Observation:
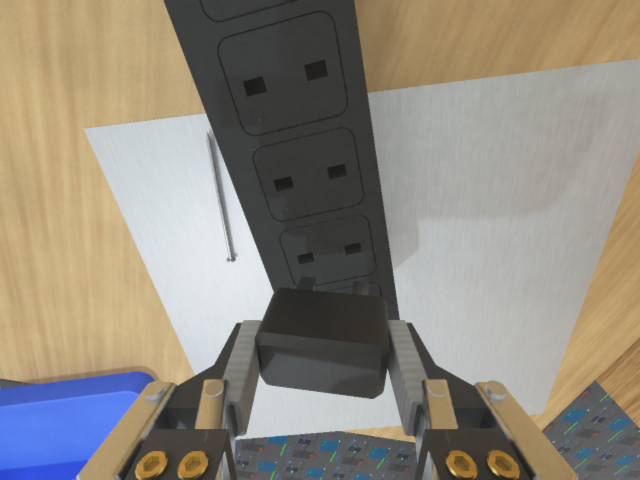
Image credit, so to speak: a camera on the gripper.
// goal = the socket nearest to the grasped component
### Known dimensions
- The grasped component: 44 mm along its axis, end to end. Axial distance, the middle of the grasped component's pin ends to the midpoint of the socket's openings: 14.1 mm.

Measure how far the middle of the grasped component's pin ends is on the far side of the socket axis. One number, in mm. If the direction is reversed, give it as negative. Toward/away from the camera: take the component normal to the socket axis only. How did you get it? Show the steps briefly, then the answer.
Tip at [334, 282], socket at [329, 253]
Gap along the axis ≈ 14.1 mm
Pushed straight in, it lands at [332, 264]
Its miss has a component of 10.9 px further from the camera
Scale that way ≈ 1.86 px/mm
Offset = 10.9 / 1.86 = 5.9 mm
Answer: 5.9

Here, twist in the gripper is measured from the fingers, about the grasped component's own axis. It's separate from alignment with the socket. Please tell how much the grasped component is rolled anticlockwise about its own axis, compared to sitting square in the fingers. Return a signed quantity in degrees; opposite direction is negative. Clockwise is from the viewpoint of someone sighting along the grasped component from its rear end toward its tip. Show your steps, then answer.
Across its tip, its midline runs from [301, 279] to [368, 285]
Square in the fingers, that would run from [301, 279] to [368, 285]
So it's rolled about 0°
Answer: 0

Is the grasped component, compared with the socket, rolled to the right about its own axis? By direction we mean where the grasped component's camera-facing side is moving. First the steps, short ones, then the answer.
Across its tip, its midline runs from [301, 279] to [368, 285]
Matched to the socket, that would run from [302, 285] to [367, 279]
So it's rolled about 13° to the right
Answer: yes

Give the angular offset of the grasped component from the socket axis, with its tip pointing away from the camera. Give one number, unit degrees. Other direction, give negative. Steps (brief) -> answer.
Tip at [334, 282]
30 mm back along its center line: [325, 336]
If it were straight, that would be at [339, 334]
The difference has a component of 1.8 px further from the camera
At about 2.17 px/mm, that's 1.8 / 2.17 = 0.8 mm
Its rear end leans asin(0.8 / 30) = 2° that way, so its tip points nearer to the camera
Answer: -2

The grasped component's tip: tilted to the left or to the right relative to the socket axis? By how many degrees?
right, 9°

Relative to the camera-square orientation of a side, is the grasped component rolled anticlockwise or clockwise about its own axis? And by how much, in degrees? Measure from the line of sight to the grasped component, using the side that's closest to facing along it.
anticlockwise, 6°

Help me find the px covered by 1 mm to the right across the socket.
2.2
